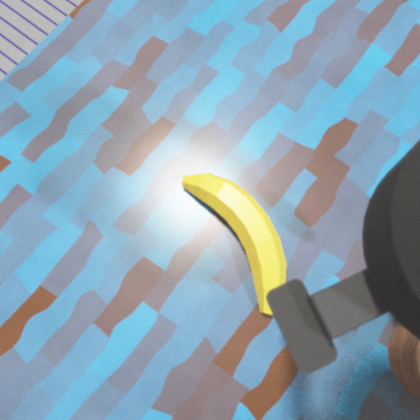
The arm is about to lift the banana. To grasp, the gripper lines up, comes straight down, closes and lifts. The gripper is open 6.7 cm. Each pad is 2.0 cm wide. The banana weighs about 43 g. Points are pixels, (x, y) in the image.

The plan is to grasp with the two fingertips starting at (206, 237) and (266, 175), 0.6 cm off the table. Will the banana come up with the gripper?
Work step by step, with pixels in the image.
Way in: clear.
The fingers overlap it by 1.7 cm from their tips.
Width at the pads: 2.7 cm
Once gripped, the pads press on it about 5° from head-on.
Weight: about 43 g
Center of mass: (245, 229), 1.8 cm horizontally from the middle of where it's gripped
The pads can hold that.
Answer: Yes
